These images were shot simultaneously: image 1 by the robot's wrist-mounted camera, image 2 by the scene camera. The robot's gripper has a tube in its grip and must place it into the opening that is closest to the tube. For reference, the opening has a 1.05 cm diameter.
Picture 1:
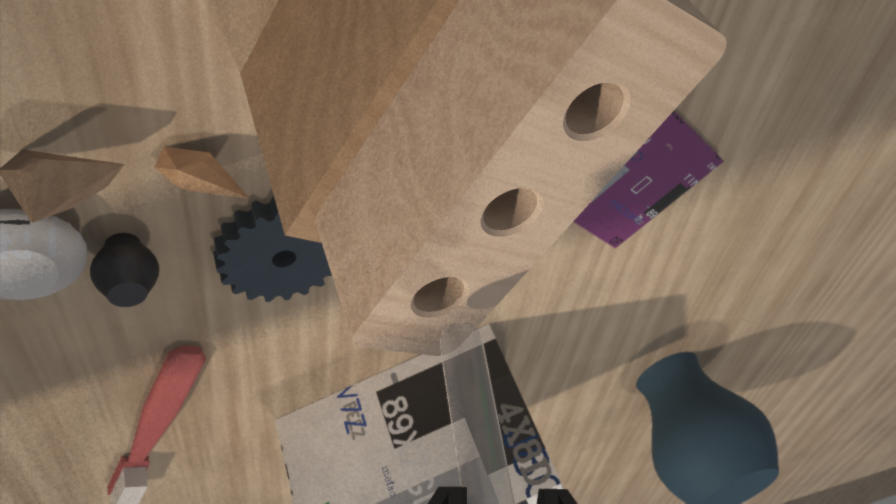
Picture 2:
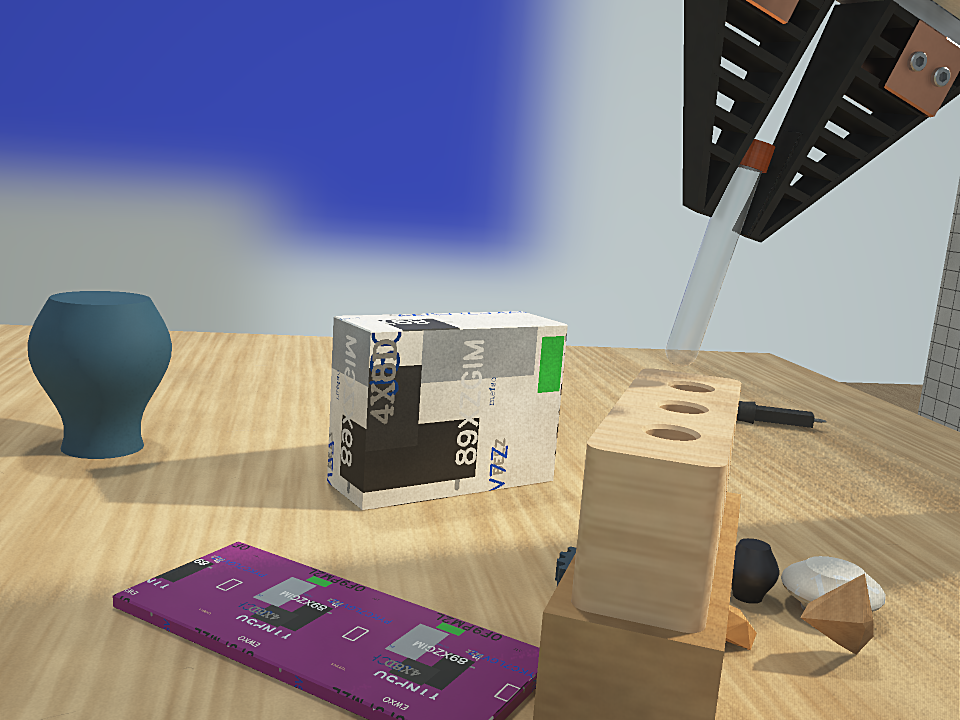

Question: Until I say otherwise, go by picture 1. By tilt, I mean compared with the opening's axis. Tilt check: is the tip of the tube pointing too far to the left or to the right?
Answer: right
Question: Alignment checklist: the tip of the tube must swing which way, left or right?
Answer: left
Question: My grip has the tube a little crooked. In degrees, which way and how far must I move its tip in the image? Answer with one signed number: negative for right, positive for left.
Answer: 10.3°
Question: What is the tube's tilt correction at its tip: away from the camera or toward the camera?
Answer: The tip needs 6.6° toward the camera.
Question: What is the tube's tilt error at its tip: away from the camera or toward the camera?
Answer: The tip is off by 6.6° away from the camera.
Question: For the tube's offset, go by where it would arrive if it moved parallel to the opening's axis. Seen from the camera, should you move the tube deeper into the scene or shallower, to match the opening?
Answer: Shallower
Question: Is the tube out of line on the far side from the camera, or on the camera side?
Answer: On the far side from the camera, 5.0 mm.
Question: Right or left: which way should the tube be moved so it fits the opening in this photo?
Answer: left
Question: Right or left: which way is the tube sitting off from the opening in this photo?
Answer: right
